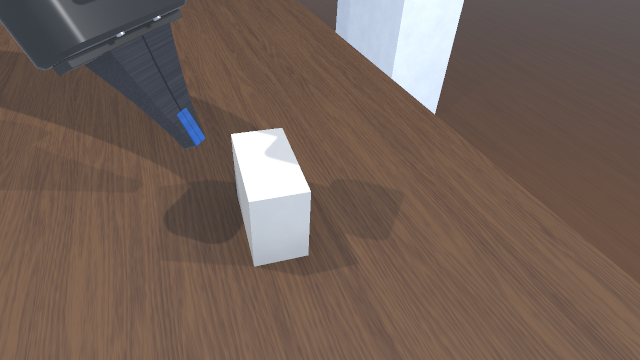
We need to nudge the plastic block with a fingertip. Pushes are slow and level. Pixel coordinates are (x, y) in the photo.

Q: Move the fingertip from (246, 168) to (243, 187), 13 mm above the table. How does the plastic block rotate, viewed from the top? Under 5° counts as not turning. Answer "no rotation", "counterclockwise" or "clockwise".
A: counterclockwise
